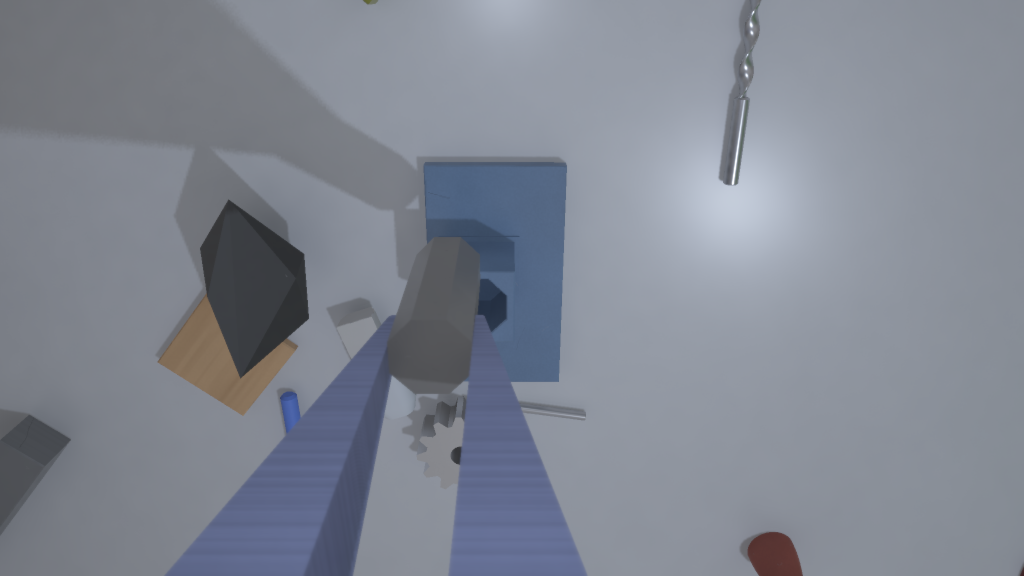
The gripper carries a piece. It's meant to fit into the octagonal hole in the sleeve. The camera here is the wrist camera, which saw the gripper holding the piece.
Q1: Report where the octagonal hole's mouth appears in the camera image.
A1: (475, 307)
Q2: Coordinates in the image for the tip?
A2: (448, 267)
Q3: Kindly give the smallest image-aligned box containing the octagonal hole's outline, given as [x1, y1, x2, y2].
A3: [444, 279, 506, 335]
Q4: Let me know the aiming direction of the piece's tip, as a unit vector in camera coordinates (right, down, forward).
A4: [0.00, -0.38, 0.92]
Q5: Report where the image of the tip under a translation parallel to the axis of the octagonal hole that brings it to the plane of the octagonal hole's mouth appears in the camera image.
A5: (451, 254)
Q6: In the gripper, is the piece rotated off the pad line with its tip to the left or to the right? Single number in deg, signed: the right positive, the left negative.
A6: 0
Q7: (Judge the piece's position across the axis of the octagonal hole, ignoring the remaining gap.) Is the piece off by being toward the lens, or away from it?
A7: Toward the lens, 19 mm.
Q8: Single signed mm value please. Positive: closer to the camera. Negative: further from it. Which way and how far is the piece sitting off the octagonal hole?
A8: 19
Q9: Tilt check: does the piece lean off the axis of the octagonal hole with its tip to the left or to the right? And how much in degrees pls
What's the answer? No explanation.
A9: 1° left
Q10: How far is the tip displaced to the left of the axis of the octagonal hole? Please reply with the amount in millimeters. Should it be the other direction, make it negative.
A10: 12
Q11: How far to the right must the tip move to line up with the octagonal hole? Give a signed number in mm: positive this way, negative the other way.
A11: 12
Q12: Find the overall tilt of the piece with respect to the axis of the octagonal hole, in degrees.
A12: 1
